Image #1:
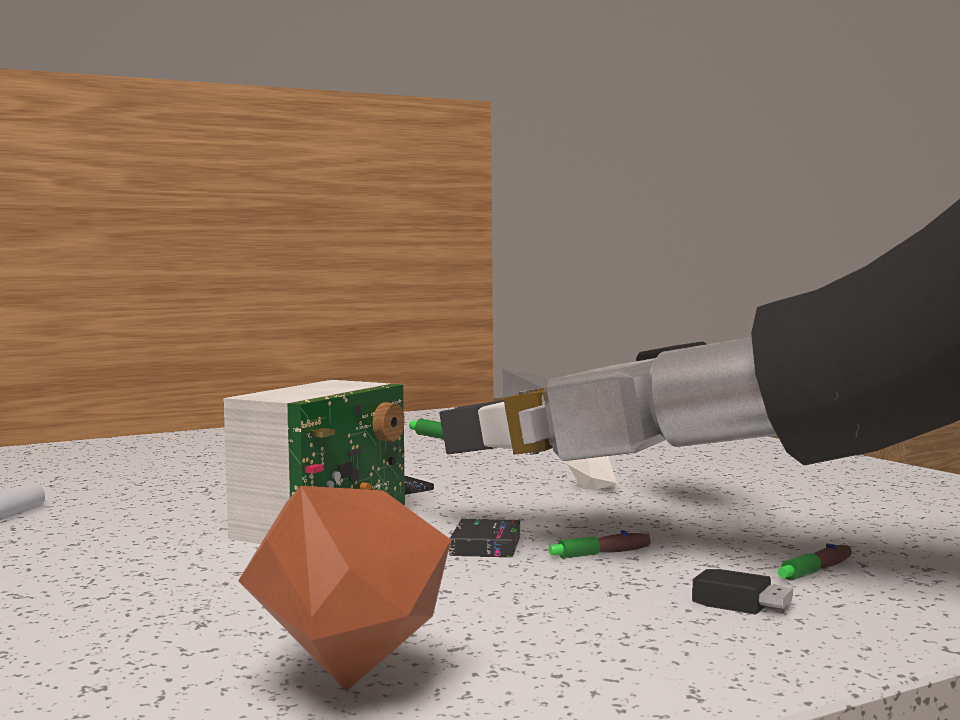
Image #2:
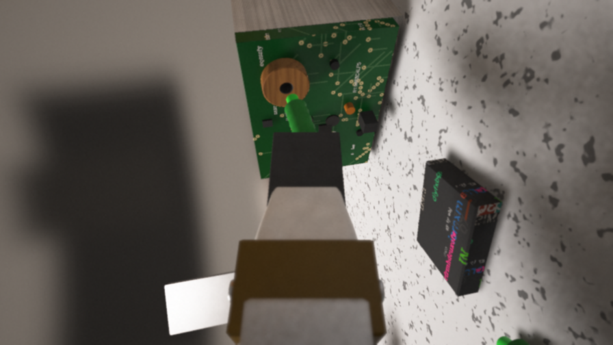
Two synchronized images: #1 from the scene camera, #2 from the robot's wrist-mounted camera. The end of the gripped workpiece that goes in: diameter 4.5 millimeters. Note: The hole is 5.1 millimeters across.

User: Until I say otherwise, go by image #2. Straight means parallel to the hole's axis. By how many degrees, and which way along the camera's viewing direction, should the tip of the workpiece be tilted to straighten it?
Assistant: 5° away from the camera

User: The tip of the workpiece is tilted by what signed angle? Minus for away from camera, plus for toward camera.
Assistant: +5°

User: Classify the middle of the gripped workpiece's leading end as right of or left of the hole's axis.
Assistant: right

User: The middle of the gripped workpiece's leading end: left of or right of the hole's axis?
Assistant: right

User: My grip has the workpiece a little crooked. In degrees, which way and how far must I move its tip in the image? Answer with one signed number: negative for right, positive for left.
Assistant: -4°

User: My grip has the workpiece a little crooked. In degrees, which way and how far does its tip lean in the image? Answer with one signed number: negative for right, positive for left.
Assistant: 4°

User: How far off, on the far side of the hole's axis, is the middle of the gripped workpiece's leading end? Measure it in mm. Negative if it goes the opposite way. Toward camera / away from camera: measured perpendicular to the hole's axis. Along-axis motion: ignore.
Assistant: -1.9

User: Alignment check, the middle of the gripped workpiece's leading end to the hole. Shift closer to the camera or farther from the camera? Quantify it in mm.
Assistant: farther, 1.9 mm

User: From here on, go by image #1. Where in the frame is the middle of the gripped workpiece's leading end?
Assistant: [411, 424]

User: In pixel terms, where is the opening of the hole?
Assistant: [394, 422]

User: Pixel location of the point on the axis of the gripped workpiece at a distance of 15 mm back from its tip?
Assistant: [435, 429]

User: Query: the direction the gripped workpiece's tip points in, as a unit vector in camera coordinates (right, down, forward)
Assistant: [-0.82, -0.12, 0.55]

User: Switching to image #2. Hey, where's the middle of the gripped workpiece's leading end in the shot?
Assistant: [292, 98]

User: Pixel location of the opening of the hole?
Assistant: [286, 88]

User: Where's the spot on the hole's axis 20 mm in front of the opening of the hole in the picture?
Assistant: [295, 121]

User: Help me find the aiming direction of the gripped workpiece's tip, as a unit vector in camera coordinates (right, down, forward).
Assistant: [-0.27, -0.80, 0.54]

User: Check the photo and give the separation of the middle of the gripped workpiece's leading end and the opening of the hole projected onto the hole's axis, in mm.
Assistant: 9.1 mm

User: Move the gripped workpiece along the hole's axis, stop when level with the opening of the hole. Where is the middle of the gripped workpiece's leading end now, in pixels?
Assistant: [288, 83]

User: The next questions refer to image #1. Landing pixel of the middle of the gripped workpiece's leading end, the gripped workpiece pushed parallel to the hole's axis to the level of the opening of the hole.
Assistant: [396, 423]
